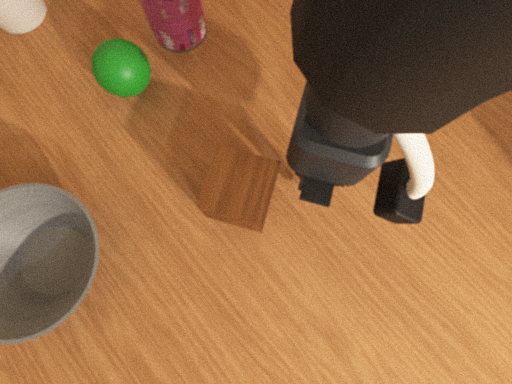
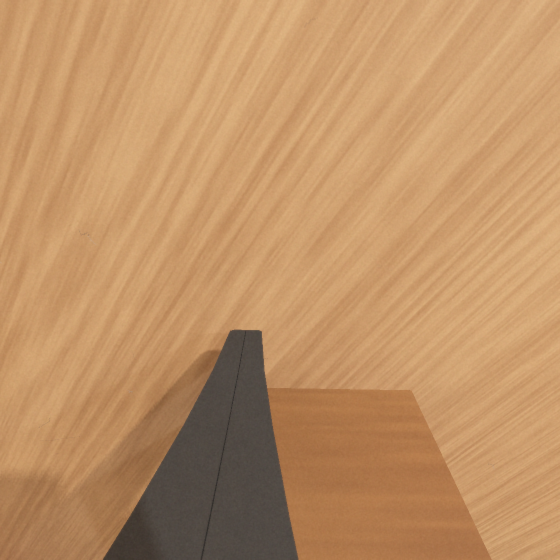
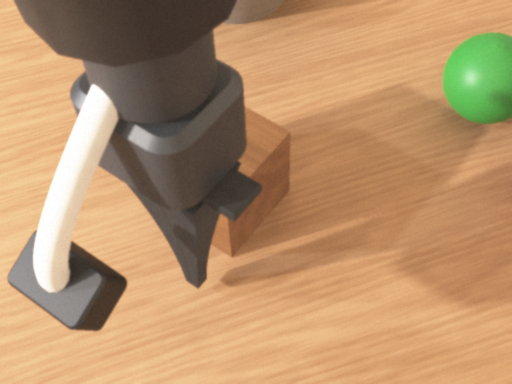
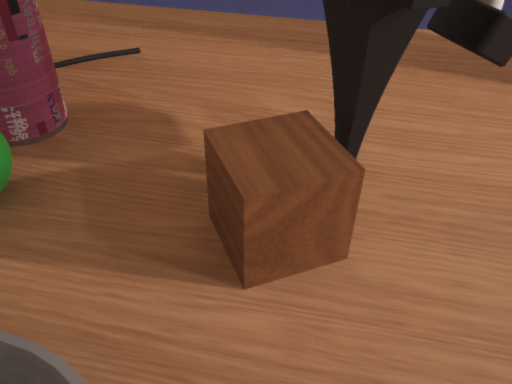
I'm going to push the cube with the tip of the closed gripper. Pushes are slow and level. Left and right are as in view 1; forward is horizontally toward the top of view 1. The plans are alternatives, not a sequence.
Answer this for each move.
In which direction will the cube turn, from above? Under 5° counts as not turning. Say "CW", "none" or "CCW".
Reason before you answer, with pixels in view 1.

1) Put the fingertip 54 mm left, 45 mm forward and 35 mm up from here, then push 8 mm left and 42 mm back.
Center of mass: (241, 191)
Path: (252, 136) to (243, 176)
Looking along the push, its line passes 1 mm left of the center of mass.
That leaves almost no lever to turn it.
Answer: none

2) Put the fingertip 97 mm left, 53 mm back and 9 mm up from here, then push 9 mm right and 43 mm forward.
Center of mass: (241, 191)
Path: (210, 235) to (220, 194)
Looking along the push, its line passes 22 mm left of the center of mass.
Pushing on the left turns it clockwise.
Answer: CW

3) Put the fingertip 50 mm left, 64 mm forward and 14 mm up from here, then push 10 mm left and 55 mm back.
Center of mass: (241, 191)
Path: (255, 127) to (246, 175)
Looking along the push, its line passes 1 mm left of the center of mass.
That leaves almost no lever to turn it.
Answer: none

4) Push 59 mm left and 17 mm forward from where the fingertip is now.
Center of mass: (241, 191)
Path: (301, 187) to (247, 172)
Looking along the push, its line passes 28 mm right of the center of mass.
Pushing on the right turns it counterclockwise.
Answer: CCW

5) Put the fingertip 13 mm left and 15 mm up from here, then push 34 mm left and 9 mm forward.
Center of mass: (241, 191)
Path: (291, 184) to (259, 175)
Looking along the push, its line passes 23 mm right of the center of mass.
Pushing on the right turns it counterclockwise.
Answer: CCW

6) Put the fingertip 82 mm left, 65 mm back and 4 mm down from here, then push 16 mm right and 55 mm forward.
Center of mass: (241, 191)
Path: (226, 248) to (241, 197)
Looking along the push, its line passes 1 mm left of the center of mass.
That leaves almost no lever to turn it.
Answer: none

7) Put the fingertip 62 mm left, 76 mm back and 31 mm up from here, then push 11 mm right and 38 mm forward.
Center of mass: (241, 191)
Path: (243, 258) to (255, 217)
Looking along the push, its line passes 21 mm right of the center of mass.
Pushing on the right turns it counterclockwise.
Answer: CCW

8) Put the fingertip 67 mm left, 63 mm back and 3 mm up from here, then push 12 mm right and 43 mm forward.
Center of mass: (241, 191)
Path: (239, 245) to (251, 204)
Looking along the push, its line passes 13 mm right of the center of mass.
Pushing on the right turns it counterclockwise.
Answer: CCW
